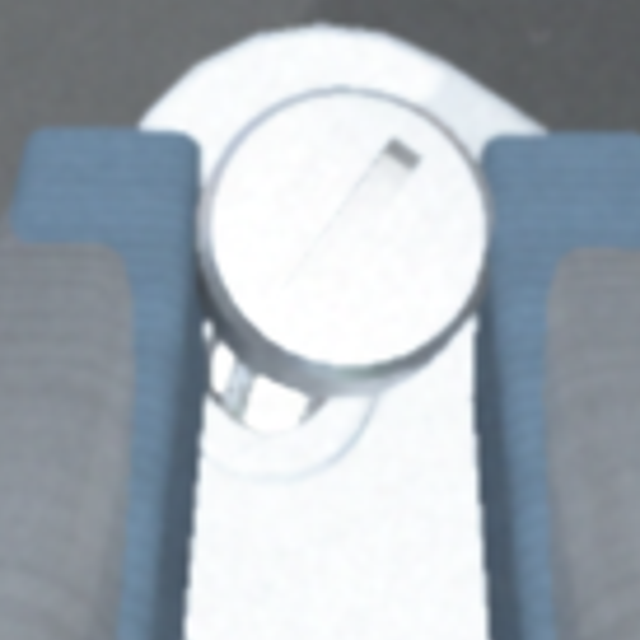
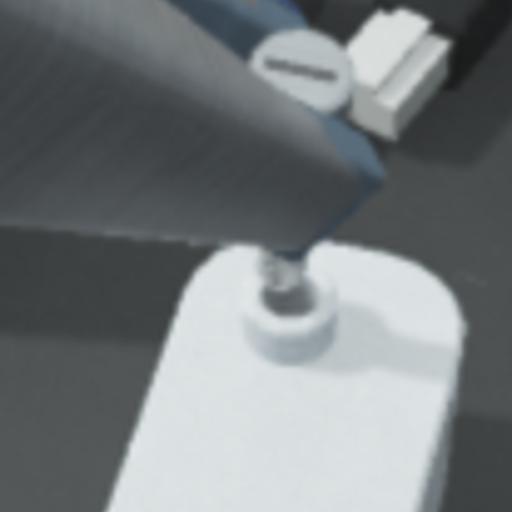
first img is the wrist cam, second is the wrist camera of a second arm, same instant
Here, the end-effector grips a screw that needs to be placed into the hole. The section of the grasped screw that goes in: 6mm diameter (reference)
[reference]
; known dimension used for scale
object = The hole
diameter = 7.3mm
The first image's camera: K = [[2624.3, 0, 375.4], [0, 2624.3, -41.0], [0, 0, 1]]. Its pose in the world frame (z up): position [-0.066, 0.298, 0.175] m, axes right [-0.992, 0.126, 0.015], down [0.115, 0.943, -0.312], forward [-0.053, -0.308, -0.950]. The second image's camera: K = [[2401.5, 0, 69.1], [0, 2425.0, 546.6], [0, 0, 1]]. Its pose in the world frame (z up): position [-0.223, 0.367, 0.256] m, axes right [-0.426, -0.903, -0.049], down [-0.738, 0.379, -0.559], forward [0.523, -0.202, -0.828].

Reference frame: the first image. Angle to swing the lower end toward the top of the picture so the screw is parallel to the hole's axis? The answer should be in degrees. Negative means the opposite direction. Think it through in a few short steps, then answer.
Lower end at (272, 371)
30 mm back along its center line: (334, 255)
If it were straight, that would be at (256, 247)
The difference has a component of 6.5 px toward the bottom of the picture
At about 24.91 px/mm, that's 6.5 / 24.91 = 0.3 mm
Its upper end leans asin(0.3 / 30) = 1° that way, so its lower end points toward the top of the picture
=> -1
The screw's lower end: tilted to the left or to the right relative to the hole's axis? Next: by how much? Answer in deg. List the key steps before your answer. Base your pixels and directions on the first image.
Lower end at (272, 371)
30 mm back along its center line: (334, 255)
If it were straight, that would be at (256, 247)
The difference has a component of 78.8 px to the right
At about 25.3 px/mm, that's 78.8 / 25.3 = 3.1 mm
Its upper end leans asin(3.1 / 30) = 6° that way, so its lower end points to the left
=> Left, 6 degrees
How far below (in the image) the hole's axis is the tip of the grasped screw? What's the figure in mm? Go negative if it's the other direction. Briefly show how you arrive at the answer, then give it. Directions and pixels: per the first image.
Lower end at (272, 371), hole at (271, 363)
Gap along the axis ≈ 5.2 mm
Pushed straight in, it lands at (275, 387)
Its miss has a component of 24.4 px toward the bottom of the picture
Scale that way ≈ 19.11 px/mm
Offset = 24.4 / 19.11 = 1.3 mm
=> 1.3
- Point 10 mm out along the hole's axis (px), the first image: (266, 329)
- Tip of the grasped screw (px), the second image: (281, 270)
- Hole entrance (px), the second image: (290, 295)
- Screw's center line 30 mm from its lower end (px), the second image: (297, 104)
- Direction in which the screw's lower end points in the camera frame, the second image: [0.03, 0.47, 0.88]
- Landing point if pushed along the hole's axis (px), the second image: (280, 299)
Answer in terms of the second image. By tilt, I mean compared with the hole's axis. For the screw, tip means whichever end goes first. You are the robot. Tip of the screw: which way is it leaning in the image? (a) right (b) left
b
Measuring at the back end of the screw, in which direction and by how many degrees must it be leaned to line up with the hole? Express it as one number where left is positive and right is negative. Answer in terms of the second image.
+2°
